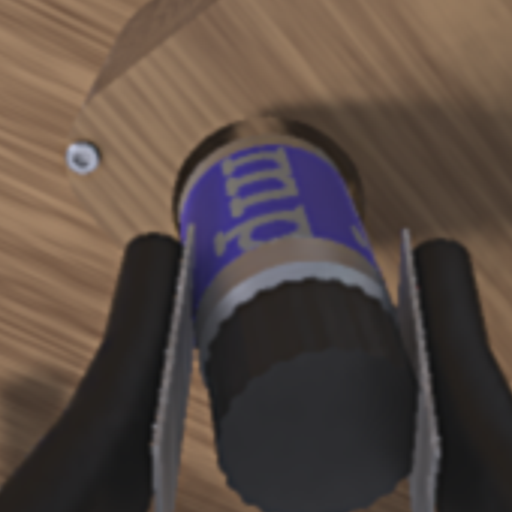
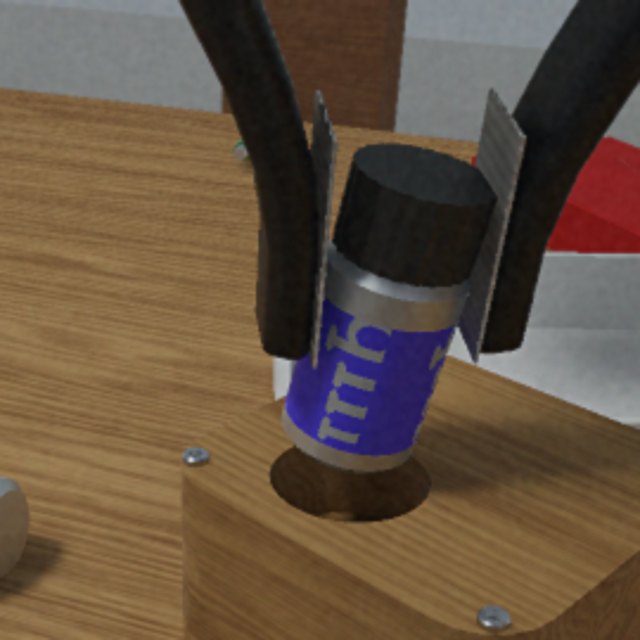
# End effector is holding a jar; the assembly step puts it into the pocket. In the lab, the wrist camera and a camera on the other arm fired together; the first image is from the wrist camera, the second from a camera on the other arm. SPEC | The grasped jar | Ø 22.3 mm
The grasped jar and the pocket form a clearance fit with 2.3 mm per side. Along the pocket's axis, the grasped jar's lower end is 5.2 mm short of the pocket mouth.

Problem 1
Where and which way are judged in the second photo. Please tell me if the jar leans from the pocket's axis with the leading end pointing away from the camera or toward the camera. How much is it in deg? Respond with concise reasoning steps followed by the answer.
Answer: If it were straight, the jar would be seen about 60° from end-on
It's seen about 58° from end-on
Its rear end leans 60 - 58 = 2° toward the camera, so its leading end points away from the camera
Final answer: Away, 2°

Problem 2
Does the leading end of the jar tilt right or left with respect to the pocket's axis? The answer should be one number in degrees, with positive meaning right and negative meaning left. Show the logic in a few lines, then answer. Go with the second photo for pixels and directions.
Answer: Leading end at (344, 440)
30 mm back along its center line: (395, 275)
If it were straight, that would be at (359, 266)
The difference has a component of 36.3 px right
At about 6.74 px/mm, that's 36.3 / 6.74 = 5.4 mm
Its rear end leans asin(5.4 / 30) = 10° that way, so its leading end points left
Final answer: -10

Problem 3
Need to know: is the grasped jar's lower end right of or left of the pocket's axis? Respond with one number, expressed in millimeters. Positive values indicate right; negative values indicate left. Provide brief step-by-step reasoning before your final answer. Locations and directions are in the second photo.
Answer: Leading end at (344, 440), pocket at (349, 477)
Gap along the axis ≈ 5.2 mm
Pushed straight in, it lands at (341, 467)
Its miss has a component of 8.8 px left
Scale that way ≈ 5.98 px/mm
Offset = 8.8 / 5.98 = 1.5 mm
Final answer: -1.5

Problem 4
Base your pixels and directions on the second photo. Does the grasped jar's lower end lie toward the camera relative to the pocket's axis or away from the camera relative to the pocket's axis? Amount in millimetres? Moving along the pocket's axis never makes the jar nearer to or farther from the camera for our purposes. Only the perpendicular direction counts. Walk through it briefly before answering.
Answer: The second photo: leading end at (344, 440), pocket at (349, 477)
The first photo: leading end at (262, 202), pocket at (268, 207)
Let g be the gap along the axis, d the offset away from the second photo's camera, and s the offset to the right in the second photo
s ≈ -1.5 mm
In the second photo it looks 6.0 mm out along the axis: 0.85 g + 0.53 d = 6.0
In the first photo it looks -0.6 mm out along the axis: 0.43 g - 0.89 d + 0.16 s = -0.6
Solving: g = 5.2 mm, d = 2.9 mm
Final answer: Away, 2.9 mm
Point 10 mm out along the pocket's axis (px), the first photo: (266, 240)
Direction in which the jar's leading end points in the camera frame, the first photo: [-0.16, -0.39, 0.91]
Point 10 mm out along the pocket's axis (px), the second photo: (354, 424)
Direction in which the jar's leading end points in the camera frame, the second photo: [-0.18, 0.75, 0.64]
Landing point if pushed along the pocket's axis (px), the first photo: (263, 185)

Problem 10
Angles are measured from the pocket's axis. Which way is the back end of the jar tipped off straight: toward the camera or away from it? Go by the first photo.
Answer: The back end is tipped away from the camera.

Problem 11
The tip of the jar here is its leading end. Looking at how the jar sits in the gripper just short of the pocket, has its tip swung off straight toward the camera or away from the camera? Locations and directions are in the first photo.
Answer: Its tip has swung 4° toward the camera.
